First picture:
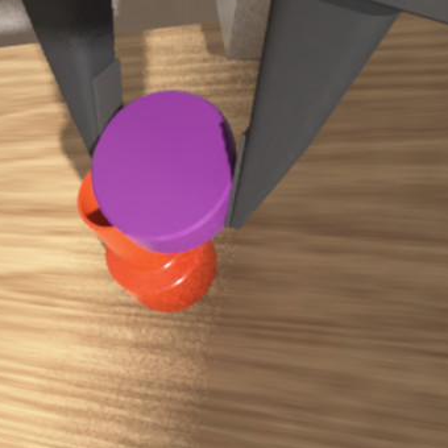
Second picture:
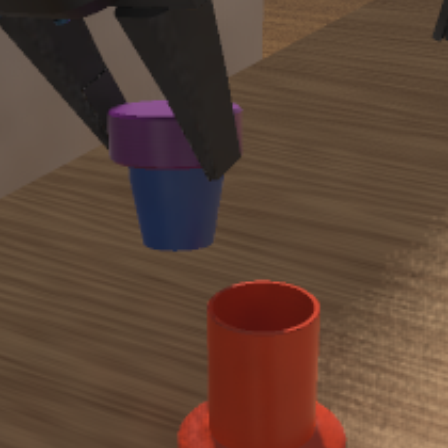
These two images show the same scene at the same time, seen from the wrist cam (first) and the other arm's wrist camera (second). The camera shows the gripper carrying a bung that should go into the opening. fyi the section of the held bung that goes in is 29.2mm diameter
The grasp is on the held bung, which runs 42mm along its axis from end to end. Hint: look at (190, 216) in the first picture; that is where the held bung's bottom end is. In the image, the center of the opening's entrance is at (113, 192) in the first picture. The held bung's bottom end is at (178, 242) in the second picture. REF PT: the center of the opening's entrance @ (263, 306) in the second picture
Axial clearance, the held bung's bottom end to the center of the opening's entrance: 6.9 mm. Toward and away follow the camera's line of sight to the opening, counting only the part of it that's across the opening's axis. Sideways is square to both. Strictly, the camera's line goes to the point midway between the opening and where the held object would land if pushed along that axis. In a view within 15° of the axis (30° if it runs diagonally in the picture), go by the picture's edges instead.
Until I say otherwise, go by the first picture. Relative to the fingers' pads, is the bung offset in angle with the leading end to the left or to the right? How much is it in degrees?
0°
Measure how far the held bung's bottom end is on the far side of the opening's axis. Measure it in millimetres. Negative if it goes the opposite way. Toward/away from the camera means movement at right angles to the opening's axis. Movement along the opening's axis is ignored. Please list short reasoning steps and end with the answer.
The first picture: leading end at (190, 216), opening at (113, 192)
The second picture: leading end at (178, 242), opening at (263, 306)
Let g be the gap along the axis, d the offset away from the first picture's camera, and s the offset to the right in the first picture
s ≈ 19.1 mm
In the first picture it looks -23.0 mm out along the axis: 0.65 g + 0.76 d - 0.06 s = -23.0
In the second picture it looks 19.9 mm out along the axis: 0.88 g - 0.47 d - 0.12 s = 19.9
Solving: g = 6.8 mm, d = -34.5 mm
Final answer: -34.5
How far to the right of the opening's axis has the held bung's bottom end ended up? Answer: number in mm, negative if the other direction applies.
19.1
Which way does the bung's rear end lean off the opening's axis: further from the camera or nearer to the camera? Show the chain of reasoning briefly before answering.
If it were straight, the bung would be seen about 33° from end-on
It's seen about 22° from end-on
Its rear end leans 33 - 22 = 11° nearer to the camera, so its leading end points further from the camera
Final answer: Nearer
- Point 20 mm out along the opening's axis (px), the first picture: (89, 162)
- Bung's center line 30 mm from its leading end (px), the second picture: (175, 147)
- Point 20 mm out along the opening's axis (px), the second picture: (264, 244)
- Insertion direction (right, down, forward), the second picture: [0.02, 0.87, 0.50]
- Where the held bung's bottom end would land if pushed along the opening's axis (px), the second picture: (179, 261)
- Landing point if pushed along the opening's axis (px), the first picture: (195, 225)
